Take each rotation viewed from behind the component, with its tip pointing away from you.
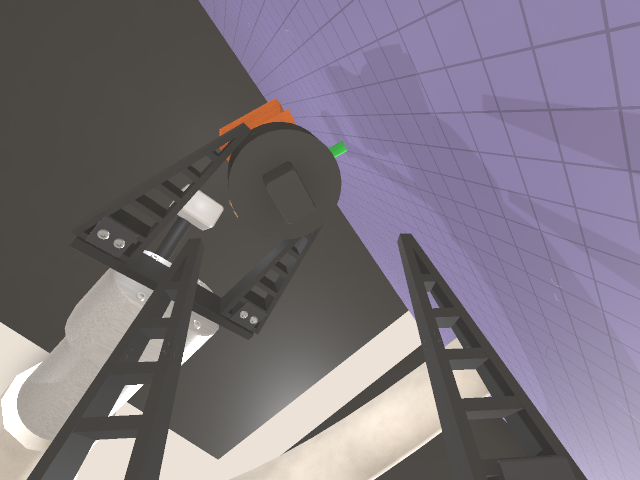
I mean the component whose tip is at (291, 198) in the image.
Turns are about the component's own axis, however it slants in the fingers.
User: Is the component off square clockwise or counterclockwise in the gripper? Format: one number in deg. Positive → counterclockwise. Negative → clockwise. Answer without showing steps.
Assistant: 18

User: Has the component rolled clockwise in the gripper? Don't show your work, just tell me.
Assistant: No
